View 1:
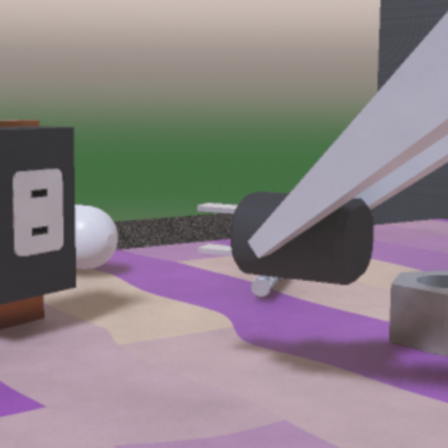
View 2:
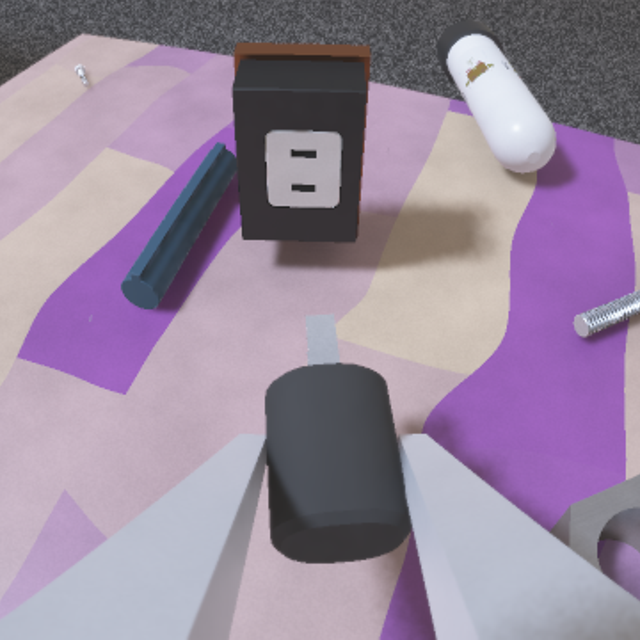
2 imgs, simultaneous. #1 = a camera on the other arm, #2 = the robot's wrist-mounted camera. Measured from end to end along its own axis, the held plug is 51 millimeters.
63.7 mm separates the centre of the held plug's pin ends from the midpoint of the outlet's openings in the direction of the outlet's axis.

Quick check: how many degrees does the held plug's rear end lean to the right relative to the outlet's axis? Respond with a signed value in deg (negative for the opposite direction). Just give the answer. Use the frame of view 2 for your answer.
5

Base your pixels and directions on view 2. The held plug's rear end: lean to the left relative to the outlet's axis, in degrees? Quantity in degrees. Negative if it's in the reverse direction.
-5

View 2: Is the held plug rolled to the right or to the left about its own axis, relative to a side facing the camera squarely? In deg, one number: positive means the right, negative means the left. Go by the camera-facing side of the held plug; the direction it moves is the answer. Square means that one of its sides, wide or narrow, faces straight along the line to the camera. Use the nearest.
3

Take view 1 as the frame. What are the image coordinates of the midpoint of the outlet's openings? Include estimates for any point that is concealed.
(39, 212)

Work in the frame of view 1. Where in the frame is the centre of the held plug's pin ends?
(202, 227)

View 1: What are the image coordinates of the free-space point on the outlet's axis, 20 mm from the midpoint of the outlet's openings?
(83, 217)

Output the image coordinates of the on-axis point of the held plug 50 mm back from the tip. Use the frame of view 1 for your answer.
(356, 241)

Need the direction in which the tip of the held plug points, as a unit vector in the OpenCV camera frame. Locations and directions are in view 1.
[-0.86, -0.09, 0.50]

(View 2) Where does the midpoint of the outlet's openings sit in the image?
(303, 171)

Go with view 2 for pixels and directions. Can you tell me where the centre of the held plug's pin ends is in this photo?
(319, 334)

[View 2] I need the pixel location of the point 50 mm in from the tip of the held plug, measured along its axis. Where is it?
(342, 540)

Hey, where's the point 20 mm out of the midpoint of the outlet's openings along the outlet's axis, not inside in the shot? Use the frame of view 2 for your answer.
(300, 212)

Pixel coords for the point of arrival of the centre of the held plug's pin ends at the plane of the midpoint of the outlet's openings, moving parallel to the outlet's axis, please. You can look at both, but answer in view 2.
(323, 172)

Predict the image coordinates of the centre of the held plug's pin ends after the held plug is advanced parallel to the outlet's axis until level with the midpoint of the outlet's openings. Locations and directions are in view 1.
(52, 211)

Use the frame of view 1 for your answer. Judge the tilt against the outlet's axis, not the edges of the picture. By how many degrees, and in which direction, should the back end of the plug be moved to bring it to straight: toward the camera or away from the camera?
5°, toward the camera

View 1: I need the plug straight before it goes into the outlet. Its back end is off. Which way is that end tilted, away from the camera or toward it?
Away from the camera.
